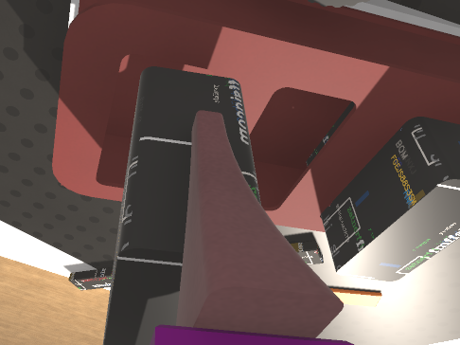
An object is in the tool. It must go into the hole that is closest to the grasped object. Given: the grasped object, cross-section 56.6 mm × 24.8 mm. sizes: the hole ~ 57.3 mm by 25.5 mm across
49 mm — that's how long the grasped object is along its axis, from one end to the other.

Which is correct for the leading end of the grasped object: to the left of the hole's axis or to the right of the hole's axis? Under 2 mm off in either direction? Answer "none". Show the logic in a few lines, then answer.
Leading end at (173, 154), hole at (148, 135)
Gap along the axis ≈ 10.4 mm
Pushed straight in, it lands at (173, 127)
Its miss has a component of 25.1 px to the right
Scale that way ≈ 3.33 px/mm
Offset = 25.1 / 3.33 = 7.5 mm
=> Right
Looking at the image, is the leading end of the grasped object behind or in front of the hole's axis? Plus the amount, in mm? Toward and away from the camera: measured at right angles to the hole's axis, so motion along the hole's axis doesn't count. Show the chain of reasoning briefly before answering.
Leading end at (173, 154), hole at (148, 135)
Gap along the axis ≈ 10.4 mm
Pushed straight in, it lands at (173, 127)
Its miss has a component of 8.4 px toward the viewer
Scale that way ≈ 2.3 px/mm
Offset = 8.4 / 2.3 = 3.7 mm
=> In front, 3.7 mm
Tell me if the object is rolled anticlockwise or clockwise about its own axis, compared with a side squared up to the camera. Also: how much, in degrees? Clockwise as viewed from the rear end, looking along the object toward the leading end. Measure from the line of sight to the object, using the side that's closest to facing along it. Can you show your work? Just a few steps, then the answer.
Across its leading end, its midline runs from (129, 148) to (216, 160)
Square to the camera, that would run from (129, 153) to (217, 155)
So it's rolled about 9° clockwise
=> Clockwise, 9°
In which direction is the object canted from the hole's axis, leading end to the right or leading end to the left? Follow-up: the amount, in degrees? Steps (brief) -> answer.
Leading end at (173, 154)
30 mm back along its center line: (171, 248)
If it were straight, that would be at (172, 252)
The difference has a component of 1.7 px to the left
At about 4.34 px/mm, that's 1.7 / 4.34 = 0.4 mm
Its rear end leans asin(0.4 / 30) = 1° that way, so its leading end points to the right
=> Right, 1°
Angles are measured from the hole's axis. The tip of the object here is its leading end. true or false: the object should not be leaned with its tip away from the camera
true
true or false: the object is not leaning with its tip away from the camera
false
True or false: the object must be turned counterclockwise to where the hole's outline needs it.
False
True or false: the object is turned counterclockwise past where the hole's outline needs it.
True
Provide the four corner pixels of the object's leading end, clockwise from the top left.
(142, 63), (244, 79), (196, 219), (120, 210)
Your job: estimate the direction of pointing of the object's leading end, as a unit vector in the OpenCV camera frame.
[0.01, -0.67, 0.75]
